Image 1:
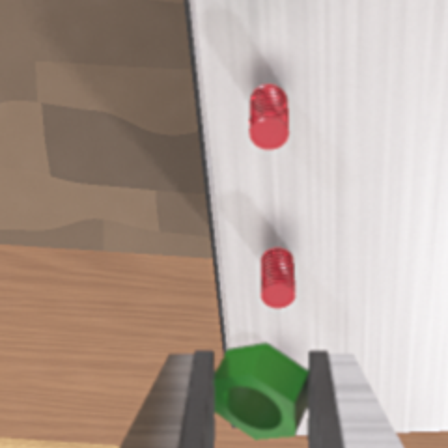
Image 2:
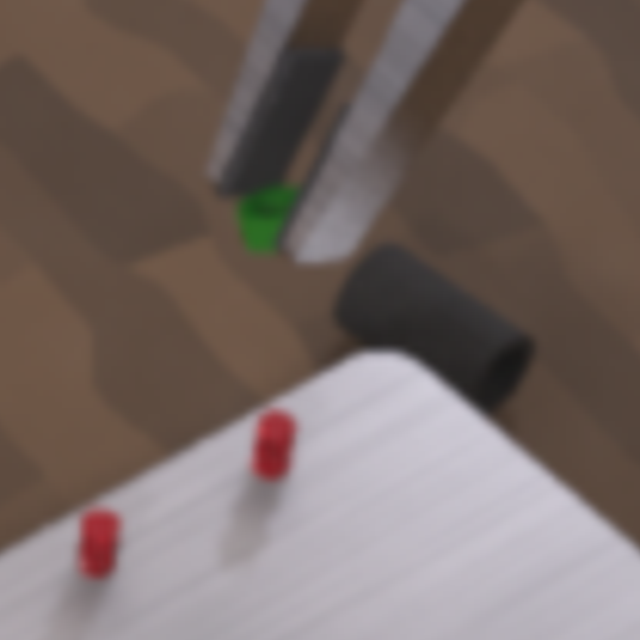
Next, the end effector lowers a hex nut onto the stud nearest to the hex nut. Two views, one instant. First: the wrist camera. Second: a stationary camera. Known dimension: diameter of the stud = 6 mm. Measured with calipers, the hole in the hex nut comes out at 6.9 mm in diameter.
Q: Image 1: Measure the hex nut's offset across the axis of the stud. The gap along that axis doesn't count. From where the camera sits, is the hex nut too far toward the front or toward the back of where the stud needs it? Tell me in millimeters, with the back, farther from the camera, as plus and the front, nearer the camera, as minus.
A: +4.8 mm
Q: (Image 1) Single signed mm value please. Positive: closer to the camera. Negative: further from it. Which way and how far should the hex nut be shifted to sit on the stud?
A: 4.8
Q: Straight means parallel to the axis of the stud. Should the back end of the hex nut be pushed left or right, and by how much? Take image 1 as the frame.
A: Right, 22°
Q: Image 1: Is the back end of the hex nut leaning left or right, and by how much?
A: Left, 22°
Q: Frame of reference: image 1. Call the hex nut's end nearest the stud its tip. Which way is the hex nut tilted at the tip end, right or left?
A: Right
